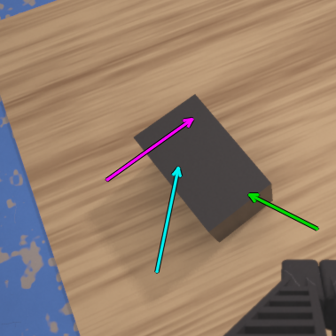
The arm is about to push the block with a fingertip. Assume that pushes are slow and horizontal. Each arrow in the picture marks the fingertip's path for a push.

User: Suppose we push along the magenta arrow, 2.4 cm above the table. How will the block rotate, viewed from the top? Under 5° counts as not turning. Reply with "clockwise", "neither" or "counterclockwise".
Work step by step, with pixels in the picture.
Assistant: The push goes from (107, 179) to (191, 119).
In the picture, it goes mostly right.
The center of mass is at (207, 171). Projected to the push's height, it's at (204, 165).
The push's line passes above the center of mass.
Pushing right, above the center of mass, turns it clockwise.
Answer: clockwise
